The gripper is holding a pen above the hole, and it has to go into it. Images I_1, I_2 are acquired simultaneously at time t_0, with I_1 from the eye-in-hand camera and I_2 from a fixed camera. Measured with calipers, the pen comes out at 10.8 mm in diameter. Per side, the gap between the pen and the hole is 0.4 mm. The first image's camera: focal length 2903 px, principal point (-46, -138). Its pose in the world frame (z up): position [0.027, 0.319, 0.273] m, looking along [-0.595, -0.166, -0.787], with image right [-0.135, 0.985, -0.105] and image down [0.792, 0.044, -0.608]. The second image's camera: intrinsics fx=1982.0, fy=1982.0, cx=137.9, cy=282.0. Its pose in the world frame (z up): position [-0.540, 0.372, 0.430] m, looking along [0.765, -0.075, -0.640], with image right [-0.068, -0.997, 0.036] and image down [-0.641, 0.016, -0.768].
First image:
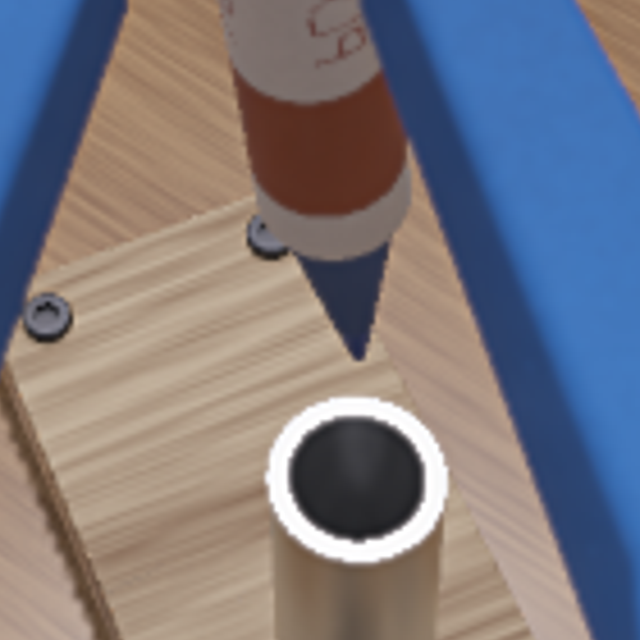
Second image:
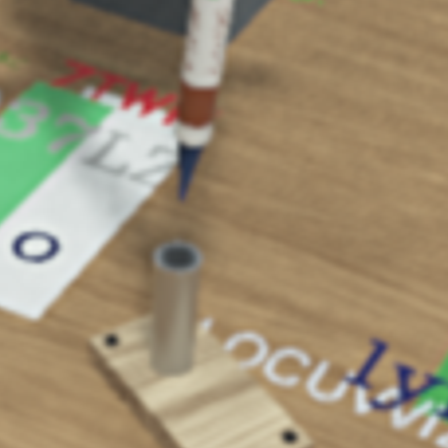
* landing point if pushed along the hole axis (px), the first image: (357, 479)

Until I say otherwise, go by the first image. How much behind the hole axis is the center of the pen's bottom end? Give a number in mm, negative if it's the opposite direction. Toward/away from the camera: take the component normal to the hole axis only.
-0.2
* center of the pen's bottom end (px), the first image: (358, 355)
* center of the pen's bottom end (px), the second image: (181, 200)

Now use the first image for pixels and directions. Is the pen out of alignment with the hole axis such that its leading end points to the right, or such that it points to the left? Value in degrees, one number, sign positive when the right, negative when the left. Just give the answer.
+4
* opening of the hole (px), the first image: (356, 477)
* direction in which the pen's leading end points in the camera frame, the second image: [-0.11, 0.77, 0.63]
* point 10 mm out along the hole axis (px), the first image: (357, 421)
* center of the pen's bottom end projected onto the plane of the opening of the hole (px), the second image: (178, 256)
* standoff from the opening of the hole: 21.3 mm
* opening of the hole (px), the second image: (178, 257)
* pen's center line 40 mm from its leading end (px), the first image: (314, 64)
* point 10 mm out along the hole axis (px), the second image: (179, 231)

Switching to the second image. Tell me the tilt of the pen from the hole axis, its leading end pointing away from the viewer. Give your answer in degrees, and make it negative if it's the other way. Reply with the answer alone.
-1

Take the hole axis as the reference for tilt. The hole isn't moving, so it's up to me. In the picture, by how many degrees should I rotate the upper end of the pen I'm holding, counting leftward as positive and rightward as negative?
4°

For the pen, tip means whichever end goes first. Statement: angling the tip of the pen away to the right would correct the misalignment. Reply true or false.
true
